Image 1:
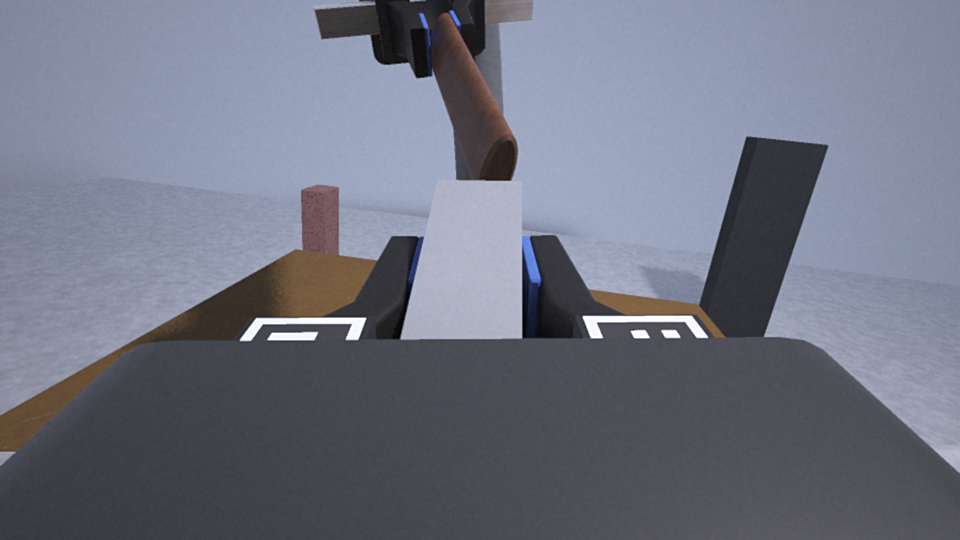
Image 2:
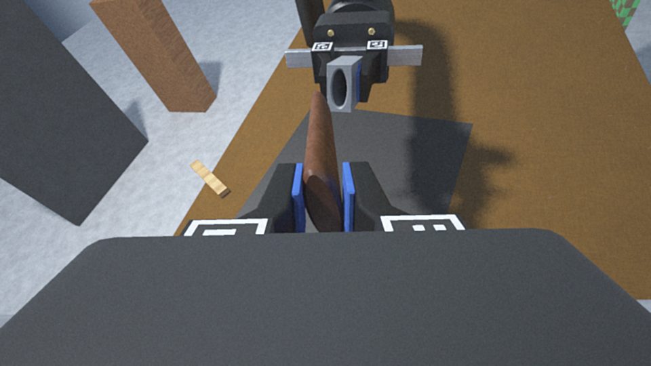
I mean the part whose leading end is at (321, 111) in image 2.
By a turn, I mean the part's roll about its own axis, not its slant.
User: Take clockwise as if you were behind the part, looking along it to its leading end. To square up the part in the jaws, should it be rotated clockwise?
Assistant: Yes
